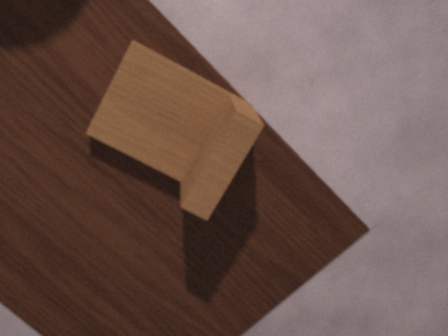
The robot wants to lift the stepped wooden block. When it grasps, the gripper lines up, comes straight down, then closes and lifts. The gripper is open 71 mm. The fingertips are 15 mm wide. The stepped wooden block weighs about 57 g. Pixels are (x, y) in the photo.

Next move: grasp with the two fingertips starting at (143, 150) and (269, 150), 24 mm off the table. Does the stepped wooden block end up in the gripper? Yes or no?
Yes
